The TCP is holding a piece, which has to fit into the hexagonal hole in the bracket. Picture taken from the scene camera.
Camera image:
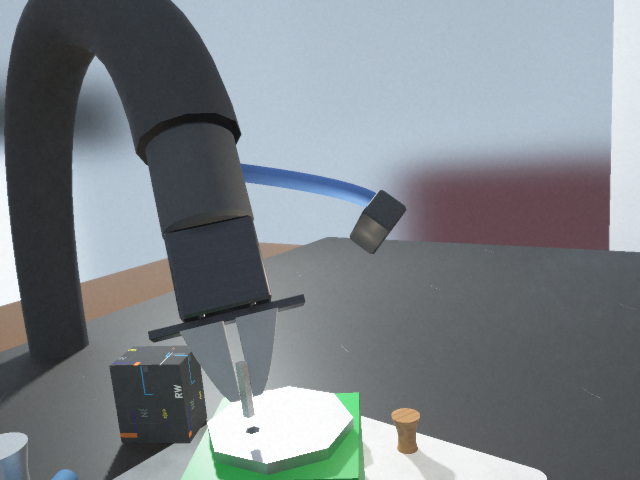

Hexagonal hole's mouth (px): (252, 430)
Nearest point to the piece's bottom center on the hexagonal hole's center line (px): (250, 412)
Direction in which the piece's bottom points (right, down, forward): [0.11, 0.98, 0.19]
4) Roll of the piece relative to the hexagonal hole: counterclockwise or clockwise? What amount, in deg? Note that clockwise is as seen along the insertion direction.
Can't tell exactly from this view: somewhere between 10° clockwise and 25° counterclockwise. I'd look again from closer, or from another side.
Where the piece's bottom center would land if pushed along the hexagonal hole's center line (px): (251, 432)
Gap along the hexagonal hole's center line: 1.3 cm
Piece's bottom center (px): (248, 414)
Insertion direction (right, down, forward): [0.08, 0.98, 0.19]
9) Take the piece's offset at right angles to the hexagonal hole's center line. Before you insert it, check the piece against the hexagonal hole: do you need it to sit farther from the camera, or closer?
Farther
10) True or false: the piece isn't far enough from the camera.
True
